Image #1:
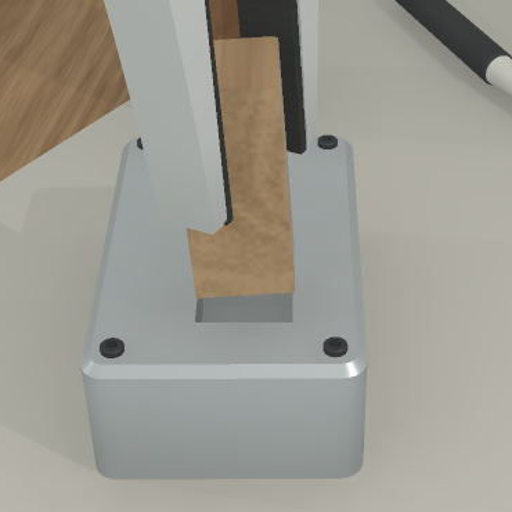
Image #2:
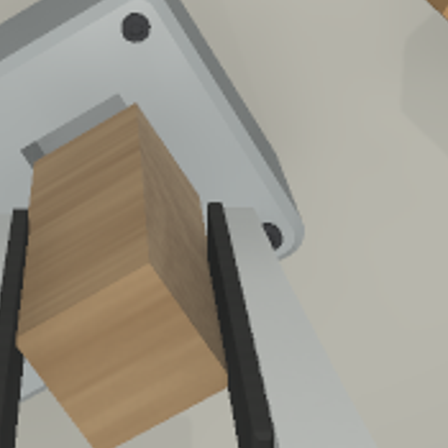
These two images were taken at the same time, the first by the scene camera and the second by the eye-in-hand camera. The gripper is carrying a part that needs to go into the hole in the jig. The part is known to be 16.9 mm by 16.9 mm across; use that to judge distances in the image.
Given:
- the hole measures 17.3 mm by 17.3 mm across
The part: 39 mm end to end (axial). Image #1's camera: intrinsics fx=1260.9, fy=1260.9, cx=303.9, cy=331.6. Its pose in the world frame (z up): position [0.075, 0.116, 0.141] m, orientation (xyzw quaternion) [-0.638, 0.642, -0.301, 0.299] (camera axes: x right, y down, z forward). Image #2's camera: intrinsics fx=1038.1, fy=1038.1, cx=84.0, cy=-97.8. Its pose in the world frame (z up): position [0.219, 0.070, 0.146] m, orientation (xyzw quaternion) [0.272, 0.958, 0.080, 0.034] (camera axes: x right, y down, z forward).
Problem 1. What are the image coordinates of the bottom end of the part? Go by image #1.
(246, 266)

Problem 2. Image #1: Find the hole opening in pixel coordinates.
(245, 292)

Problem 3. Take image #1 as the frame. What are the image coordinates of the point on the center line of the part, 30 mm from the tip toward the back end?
(229, 114)

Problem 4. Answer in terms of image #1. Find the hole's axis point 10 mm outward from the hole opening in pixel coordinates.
(243, 247)

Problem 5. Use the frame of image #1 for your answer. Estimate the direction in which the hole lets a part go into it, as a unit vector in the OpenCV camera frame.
[0.00, 0.77, 0.64]

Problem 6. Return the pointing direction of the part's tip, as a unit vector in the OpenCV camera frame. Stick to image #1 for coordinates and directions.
[0.06, 0.78, 0.62]

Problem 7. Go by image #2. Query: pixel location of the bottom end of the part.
(117, 178)

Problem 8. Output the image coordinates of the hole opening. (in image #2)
(99, 168)

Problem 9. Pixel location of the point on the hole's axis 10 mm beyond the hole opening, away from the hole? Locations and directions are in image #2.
(98, 198)

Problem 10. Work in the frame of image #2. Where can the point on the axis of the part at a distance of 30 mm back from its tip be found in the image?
(121, 309)

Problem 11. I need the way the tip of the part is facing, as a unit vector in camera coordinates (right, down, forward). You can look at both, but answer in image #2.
[0.01, -0.23, 0.97]

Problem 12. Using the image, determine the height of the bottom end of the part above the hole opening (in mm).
8.3 mm

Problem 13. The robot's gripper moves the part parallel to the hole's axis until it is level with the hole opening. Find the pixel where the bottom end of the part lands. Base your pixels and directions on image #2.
(116, 154)

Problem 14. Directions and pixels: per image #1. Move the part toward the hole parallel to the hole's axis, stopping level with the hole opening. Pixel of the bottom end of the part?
(247, 303)

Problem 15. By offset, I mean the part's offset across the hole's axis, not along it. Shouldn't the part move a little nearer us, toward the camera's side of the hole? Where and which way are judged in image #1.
No

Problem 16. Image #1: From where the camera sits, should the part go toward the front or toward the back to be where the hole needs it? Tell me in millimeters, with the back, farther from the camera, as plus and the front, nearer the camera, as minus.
+3.4 mm

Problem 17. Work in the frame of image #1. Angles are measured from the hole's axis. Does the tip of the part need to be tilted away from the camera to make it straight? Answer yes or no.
yes

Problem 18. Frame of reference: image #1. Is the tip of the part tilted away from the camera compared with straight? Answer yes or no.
no

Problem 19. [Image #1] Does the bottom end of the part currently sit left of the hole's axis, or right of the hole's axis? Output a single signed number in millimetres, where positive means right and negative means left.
+0.3

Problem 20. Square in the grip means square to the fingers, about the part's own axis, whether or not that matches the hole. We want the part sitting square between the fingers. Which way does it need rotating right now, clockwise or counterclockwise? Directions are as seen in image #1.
It needs rotating clockwise, by 30.5°.

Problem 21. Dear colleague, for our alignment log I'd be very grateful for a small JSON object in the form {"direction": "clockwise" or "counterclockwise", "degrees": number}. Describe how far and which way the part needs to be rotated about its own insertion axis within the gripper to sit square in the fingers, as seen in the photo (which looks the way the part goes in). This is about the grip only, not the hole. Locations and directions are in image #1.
{"direction": "clockwise", "degrees": 30.5}

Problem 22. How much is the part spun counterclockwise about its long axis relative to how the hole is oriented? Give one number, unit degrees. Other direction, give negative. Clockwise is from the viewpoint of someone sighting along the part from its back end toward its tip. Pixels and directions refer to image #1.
+0.9

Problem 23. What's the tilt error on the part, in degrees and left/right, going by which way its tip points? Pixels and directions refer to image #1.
3.2° right

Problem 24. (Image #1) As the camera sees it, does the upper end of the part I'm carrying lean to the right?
No

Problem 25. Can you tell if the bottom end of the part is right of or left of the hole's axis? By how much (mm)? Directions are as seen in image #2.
right, 2.6 mm

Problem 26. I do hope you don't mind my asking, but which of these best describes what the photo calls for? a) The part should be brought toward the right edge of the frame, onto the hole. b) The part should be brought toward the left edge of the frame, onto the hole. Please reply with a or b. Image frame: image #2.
b
